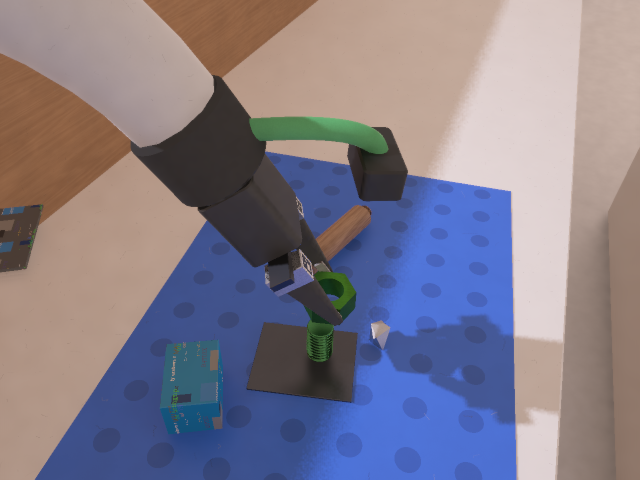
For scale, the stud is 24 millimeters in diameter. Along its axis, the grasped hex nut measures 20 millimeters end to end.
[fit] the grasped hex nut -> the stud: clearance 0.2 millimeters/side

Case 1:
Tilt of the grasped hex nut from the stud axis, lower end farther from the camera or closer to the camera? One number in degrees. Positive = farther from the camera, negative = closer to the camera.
2
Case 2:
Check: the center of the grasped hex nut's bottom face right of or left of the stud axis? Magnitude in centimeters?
Right, 0.61 cm
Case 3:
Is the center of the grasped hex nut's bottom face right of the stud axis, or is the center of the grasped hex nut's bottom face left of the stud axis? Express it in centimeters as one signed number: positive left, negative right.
-0.61
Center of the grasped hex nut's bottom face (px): x=328, y=305
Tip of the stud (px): x=320, y=325
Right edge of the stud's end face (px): x=333, y=326
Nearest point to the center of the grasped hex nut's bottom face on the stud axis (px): x=321, y=306
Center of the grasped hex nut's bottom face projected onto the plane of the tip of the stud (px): x=327, y=325
